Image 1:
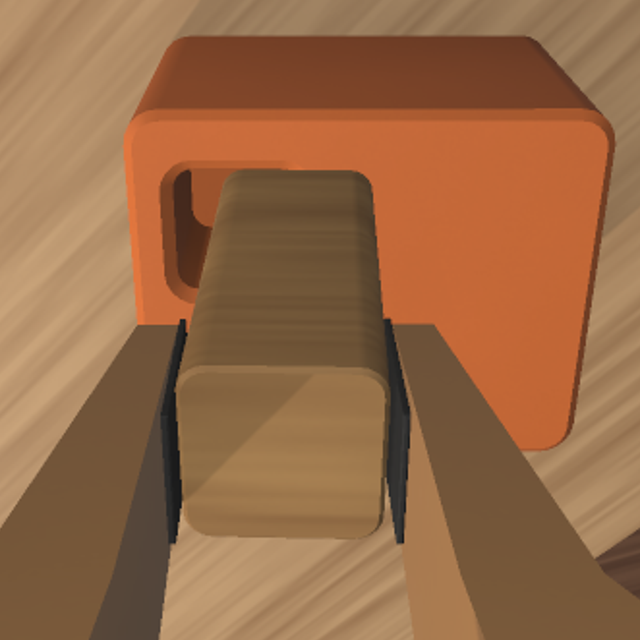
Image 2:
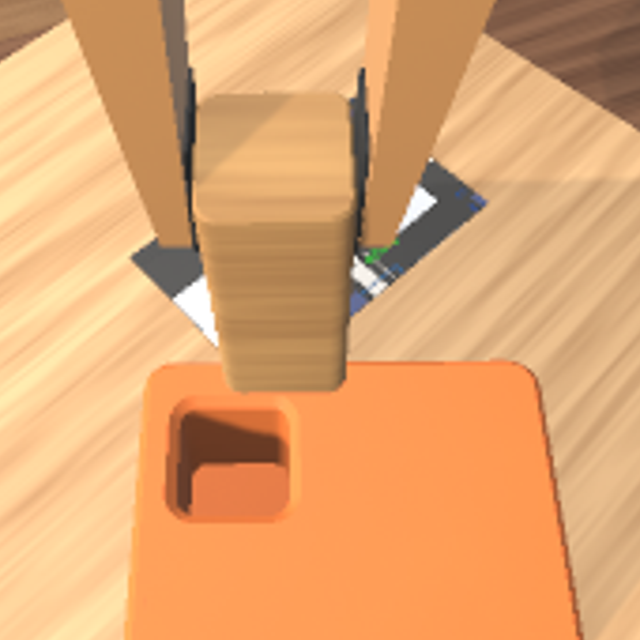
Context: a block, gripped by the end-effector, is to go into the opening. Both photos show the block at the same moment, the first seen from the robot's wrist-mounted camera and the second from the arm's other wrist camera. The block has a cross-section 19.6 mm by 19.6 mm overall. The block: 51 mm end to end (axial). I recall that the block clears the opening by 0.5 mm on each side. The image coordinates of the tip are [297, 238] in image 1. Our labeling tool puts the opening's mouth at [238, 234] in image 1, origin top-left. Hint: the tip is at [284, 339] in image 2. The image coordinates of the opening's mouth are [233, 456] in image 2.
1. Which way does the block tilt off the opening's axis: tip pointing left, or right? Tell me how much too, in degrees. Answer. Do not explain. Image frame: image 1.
Right, 1.1°

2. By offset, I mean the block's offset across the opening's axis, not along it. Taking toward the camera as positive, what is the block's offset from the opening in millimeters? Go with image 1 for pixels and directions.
10.5 mm

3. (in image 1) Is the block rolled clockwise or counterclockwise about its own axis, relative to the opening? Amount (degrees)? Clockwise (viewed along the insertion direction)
0.0°

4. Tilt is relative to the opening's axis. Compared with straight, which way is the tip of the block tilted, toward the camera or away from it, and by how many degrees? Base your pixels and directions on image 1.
Toward the camera, 2.1°
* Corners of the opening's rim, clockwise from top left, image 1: [170, 172], [302, 172], [302, 293], [177, 293]
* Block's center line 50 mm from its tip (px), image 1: [283, 450]
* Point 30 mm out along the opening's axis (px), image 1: [226, 315]
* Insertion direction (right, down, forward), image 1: [0.02, -0.50, 0.87]
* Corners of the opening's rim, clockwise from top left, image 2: [179, 404], [288, 403], [290, 511], [173, 512]
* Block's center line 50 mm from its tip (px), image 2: [274, 159]
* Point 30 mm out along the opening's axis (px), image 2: [224, 384]
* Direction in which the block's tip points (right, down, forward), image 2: [0.04, 0.54, 0.84]
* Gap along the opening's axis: 26.5 mm
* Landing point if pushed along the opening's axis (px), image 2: [285, 406]
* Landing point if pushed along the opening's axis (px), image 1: [297, 175]

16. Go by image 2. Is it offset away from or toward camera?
Away
